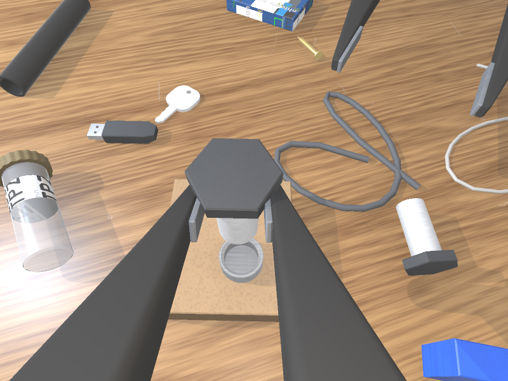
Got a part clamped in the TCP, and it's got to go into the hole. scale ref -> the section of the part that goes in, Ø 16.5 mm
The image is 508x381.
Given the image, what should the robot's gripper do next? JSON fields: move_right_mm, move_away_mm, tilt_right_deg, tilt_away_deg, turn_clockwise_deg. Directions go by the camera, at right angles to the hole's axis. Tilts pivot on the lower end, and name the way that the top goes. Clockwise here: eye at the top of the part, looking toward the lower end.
{"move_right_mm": 0.1, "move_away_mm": 0.2, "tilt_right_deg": 0, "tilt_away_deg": 0, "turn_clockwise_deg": 0}
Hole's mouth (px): (241, 255)
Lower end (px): (238, 225)
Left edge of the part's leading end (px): (218, 227)
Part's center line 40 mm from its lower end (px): (234, 173)
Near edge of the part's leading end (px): (240, 244)
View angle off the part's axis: 24°
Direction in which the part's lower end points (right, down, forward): [-0.01, 0.51, 0.86]
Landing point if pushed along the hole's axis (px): (241, 255)
